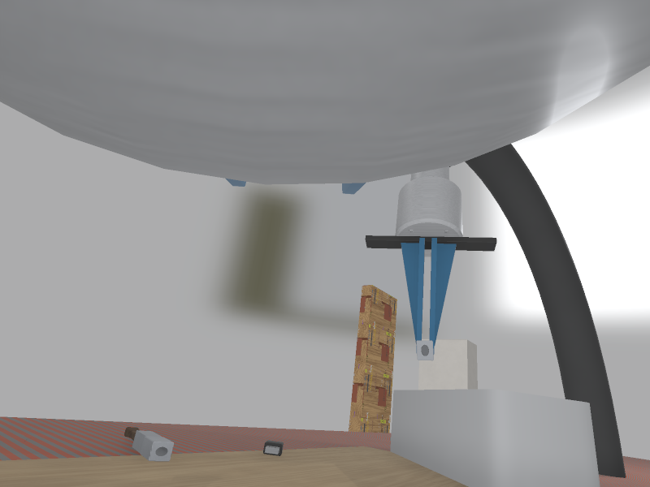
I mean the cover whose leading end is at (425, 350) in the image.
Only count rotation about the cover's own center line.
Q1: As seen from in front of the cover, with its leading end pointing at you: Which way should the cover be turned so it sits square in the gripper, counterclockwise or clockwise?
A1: clockwise
